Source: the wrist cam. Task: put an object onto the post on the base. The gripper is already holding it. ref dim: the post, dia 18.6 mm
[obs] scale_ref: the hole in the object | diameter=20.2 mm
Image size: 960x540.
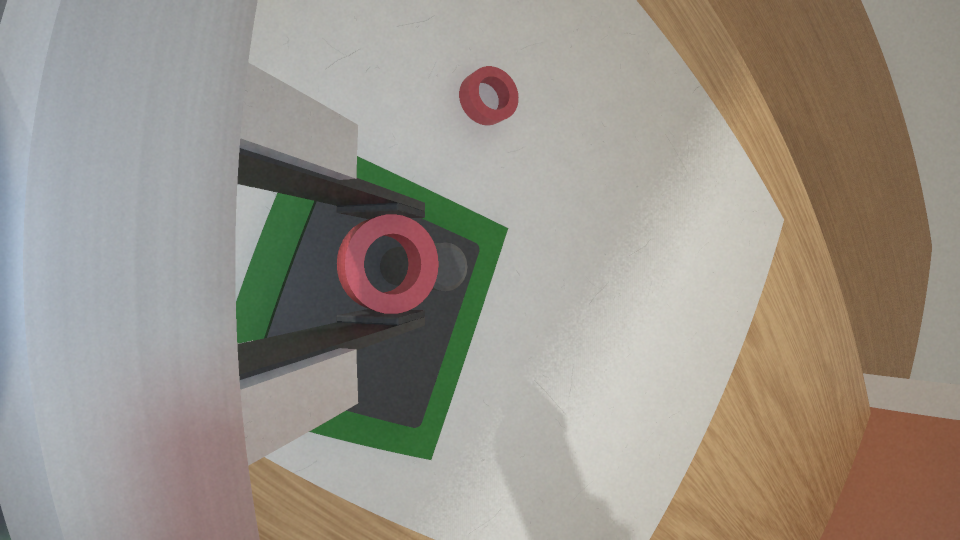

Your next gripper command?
Move the object 0.9 mm toward the bottom of the picture and 26.7 mm further from the camera. Then guide it straight on.
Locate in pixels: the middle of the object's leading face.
(381, 263)
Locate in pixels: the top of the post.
(447, 266)
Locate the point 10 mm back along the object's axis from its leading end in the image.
(391, 264)
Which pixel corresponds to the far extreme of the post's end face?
(465, 267)
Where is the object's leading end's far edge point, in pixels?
(424, 264)
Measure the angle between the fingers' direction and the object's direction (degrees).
42 degrees
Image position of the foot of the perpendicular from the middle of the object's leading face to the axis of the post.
(450, 267)
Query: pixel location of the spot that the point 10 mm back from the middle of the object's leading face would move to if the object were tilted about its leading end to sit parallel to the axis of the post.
(390, 263)
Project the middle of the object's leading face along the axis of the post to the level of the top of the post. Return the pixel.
(380, 263)
